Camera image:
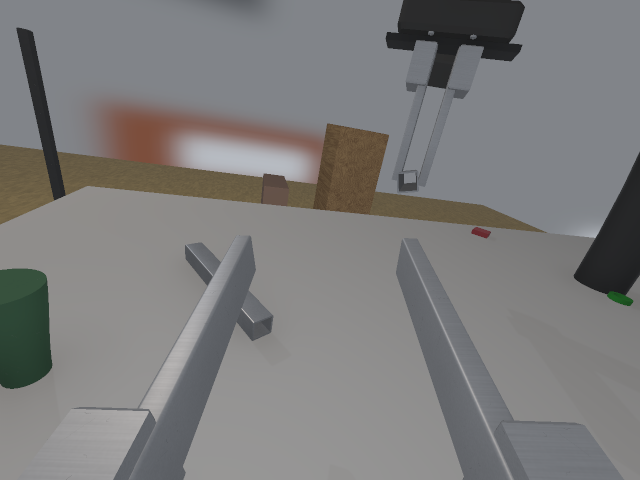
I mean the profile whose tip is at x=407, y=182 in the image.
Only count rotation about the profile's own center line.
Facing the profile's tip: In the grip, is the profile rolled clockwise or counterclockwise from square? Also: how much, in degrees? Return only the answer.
counterclockwise, 18°
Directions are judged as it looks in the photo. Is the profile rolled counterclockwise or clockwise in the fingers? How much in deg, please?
counterclockwise, 18°
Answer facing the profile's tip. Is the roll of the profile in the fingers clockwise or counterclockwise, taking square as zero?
counterclockwise
